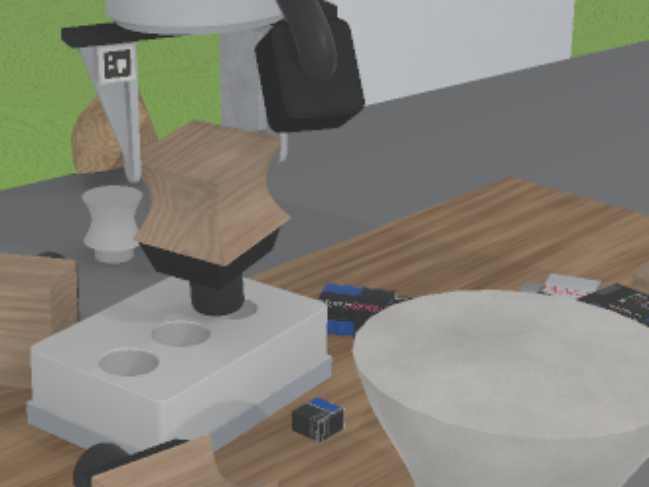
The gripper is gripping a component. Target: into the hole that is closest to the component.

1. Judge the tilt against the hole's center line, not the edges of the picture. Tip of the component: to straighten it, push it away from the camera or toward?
Toward
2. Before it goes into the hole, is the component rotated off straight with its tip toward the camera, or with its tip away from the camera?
It's rotated with its tip away from the camera.
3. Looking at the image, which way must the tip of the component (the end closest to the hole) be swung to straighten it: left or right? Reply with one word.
left
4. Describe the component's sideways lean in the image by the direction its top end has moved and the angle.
Left, 3.7°
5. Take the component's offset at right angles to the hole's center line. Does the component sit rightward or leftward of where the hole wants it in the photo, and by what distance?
Leftward, 5.2 mm
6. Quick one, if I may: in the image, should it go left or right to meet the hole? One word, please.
right
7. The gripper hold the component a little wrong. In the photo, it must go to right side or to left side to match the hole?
Right side
